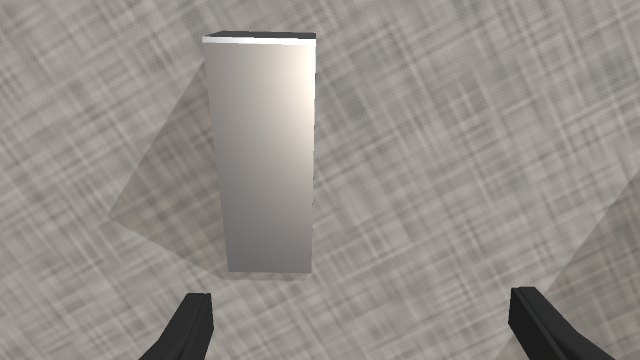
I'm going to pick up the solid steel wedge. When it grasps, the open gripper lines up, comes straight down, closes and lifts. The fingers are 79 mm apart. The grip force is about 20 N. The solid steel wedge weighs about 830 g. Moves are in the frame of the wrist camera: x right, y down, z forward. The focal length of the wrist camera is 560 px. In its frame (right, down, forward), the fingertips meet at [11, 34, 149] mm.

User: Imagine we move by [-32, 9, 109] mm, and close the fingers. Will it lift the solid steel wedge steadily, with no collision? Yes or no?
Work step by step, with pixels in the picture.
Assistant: Open fingertips: [187, 275] and [359, 271]
Their height above the table: 13 mm
Way in: clear.
Between the pads: nothing. They close 6 mm short of it.
Answer: No

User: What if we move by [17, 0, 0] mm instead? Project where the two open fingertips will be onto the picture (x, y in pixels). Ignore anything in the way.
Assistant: [278, 310] and [574, 305]

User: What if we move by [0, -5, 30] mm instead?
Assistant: [230, 272] and [477, 268]

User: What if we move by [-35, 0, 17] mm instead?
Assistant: [104, 297] and [370, 292]

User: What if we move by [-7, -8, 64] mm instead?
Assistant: [227, 250] and [435, 246]
